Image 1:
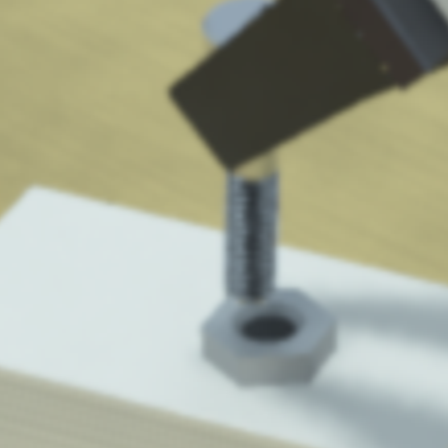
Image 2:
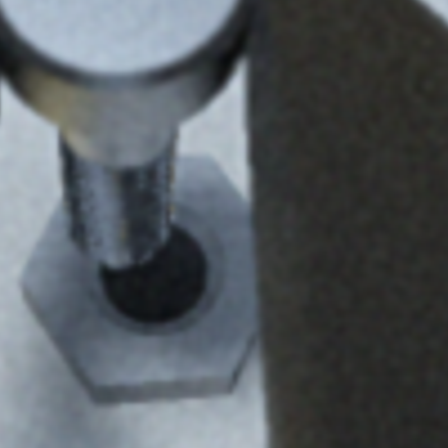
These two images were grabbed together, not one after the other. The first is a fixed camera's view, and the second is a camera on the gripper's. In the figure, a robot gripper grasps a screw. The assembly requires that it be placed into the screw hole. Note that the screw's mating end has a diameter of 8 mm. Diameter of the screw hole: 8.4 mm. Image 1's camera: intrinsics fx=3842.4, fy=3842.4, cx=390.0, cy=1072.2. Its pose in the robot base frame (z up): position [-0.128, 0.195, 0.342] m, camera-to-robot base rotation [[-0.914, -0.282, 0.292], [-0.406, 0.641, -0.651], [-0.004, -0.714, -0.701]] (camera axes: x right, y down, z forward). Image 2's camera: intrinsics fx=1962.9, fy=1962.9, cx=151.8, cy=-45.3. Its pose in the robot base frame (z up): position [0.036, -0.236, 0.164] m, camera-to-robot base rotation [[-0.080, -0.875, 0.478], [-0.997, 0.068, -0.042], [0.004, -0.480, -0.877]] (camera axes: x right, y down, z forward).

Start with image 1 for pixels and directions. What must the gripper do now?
Swing the screw's upper end 3° left, pivoting on its lower end. Shift the screw 2.6 mm right and 1.5 mm away from the camera. Then slide it straight in.
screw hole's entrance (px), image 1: [268, 322]
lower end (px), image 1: [250, 291]
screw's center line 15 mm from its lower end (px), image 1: [252, 203]
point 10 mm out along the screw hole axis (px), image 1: [267, 264]
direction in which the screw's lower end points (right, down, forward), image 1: [-0.04, 0.70, 0.71]
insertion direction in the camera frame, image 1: [0.00, 0.71, 0.70]
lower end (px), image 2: [118, 216]
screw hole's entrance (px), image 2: [154, 266]
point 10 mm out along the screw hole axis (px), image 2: [154, 218]
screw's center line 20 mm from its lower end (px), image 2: [117, 118]
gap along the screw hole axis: 6.5 mm
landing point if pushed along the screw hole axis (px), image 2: [119, 247]
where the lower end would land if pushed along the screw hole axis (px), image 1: [251, 328]
